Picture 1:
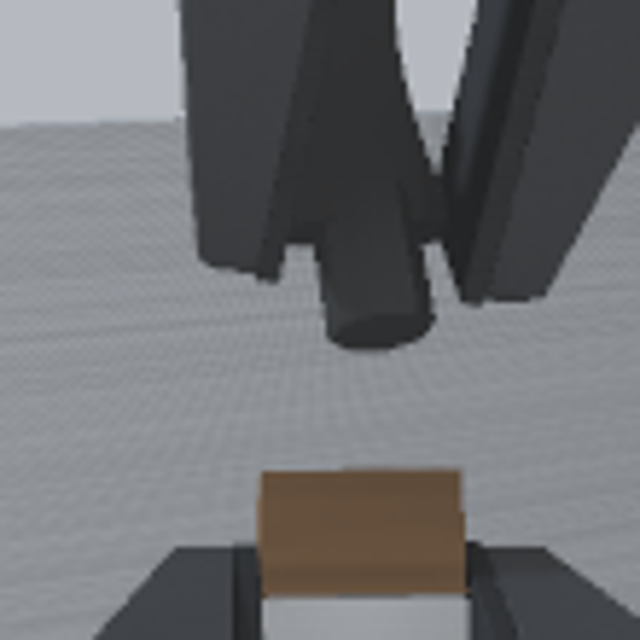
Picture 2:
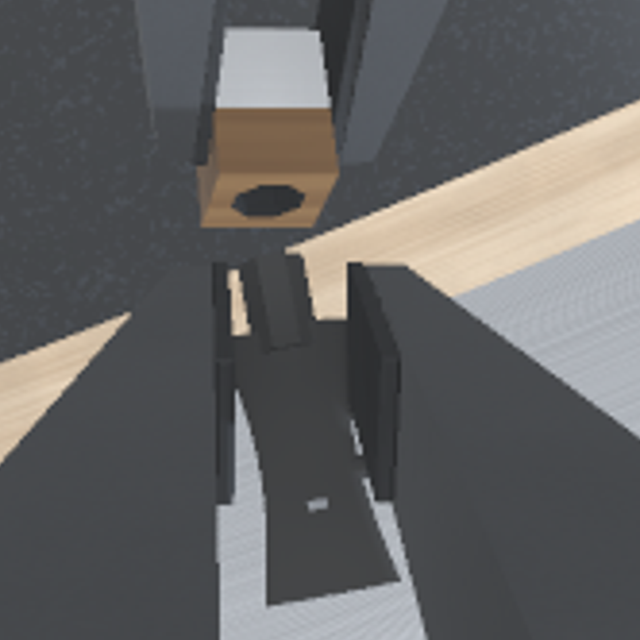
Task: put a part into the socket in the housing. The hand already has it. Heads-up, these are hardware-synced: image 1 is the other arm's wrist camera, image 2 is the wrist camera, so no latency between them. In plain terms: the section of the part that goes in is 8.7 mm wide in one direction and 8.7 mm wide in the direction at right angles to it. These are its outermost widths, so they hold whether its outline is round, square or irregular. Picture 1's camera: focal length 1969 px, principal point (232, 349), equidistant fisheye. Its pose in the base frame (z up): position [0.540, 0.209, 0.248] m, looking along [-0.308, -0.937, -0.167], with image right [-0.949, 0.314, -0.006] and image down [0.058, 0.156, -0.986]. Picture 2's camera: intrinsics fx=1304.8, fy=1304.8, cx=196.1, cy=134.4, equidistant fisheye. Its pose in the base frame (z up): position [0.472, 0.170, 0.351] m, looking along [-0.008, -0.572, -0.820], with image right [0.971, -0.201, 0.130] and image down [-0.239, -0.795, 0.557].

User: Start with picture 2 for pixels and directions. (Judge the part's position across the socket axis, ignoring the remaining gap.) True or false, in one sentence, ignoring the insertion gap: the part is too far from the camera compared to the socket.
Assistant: False, it is not too far from the camera.
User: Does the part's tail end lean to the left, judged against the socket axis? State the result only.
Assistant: No
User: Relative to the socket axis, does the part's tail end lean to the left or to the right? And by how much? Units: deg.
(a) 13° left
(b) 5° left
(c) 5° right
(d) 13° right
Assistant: c
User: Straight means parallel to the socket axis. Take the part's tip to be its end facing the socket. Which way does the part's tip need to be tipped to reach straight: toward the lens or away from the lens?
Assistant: Away from the lens, by 6°.
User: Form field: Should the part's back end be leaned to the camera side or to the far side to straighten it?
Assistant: The back end should be leaned 6° to the camera side.
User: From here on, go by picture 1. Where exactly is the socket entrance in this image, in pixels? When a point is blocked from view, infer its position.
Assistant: (354, 492)
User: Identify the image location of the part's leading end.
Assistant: (382, 333)
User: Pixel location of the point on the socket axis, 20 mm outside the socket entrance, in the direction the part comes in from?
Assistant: (348, 274)
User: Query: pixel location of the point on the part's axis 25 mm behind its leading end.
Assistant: (339, 80)
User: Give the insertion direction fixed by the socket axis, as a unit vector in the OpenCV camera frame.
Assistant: [0.01, 0.95, -0.30]
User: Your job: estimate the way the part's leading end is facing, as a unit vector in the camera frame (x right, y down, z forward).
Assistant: [0.12, 0.92, -0.37]
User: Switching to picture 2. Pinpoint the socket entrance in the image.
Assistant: (268, 201)
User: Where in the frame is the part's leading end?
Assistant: (270, 263)
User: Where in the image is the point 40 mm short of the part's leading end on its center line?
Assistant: (327, 561)
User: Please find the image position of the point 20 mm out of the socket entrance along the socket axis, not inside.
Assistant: (282, 334)
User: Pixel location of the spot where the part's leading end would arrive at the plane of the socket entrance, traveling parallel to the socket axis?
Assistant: (261, 180)
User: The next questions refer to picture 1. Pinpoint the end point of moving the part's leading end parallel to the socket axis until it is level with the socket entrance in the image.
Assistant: (386, 474)
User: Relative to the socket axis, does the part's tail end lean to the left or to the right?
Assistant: Left
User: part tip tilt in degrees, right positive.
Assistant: 7
